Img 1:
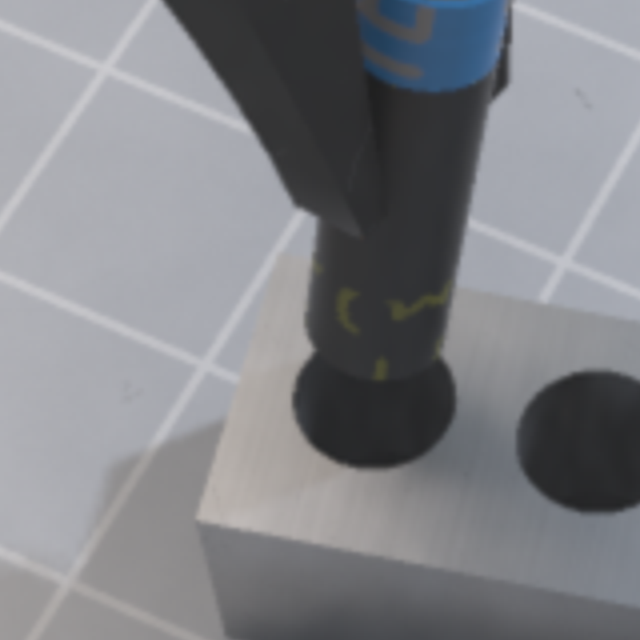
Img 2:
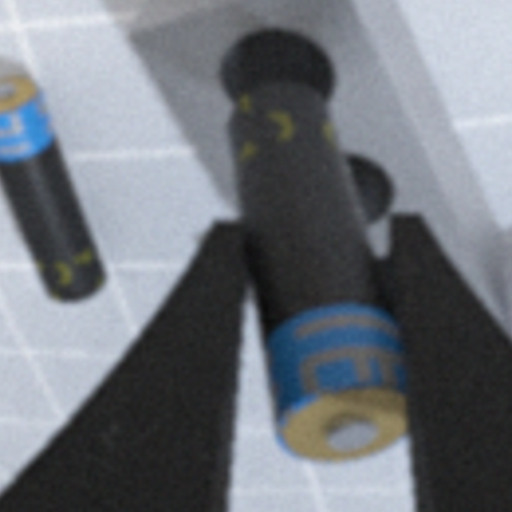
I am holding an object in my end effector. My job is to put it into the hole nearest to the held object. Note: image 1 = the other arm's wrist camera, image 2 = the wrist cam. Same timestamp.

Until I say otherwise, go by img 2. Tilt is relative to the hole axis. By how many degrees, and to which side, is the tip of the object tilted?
14° to the left

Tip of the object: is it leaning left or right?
Left.
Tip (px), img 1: [374, 329]
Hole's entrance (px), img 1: [374, 398]
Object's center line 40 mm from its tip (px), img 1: [422, 33]
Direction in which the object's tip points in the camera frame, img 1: [-0.19, 0.58, 0.79]
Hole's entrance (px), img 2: [277, 78]
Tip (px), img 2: [279, 124]
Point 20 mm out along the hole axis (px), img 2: [260, 163]
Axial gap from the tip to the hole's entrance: 11.6 mm
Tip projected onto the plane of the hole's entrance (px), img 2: [287, 76]
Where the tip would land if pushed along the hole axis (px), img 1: [381, 386]
